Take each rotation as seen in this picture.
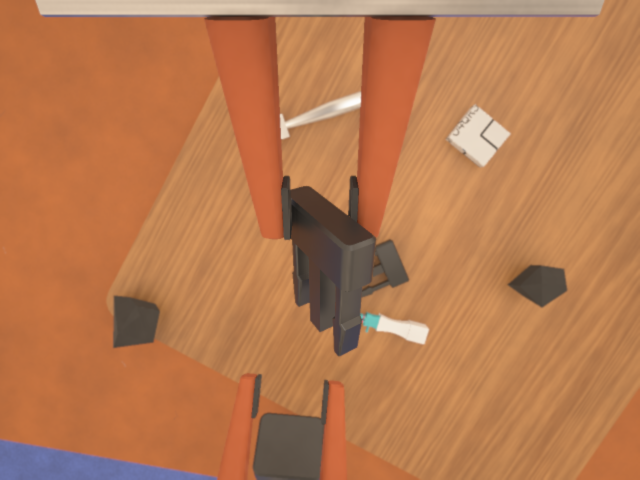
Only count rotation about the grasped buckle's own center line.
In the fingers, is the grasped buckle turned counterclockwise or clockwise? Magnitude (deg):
counterclockwise, 31°

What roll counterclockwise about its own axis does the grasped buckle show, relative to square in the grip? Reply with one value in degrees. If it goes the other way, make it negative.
+31
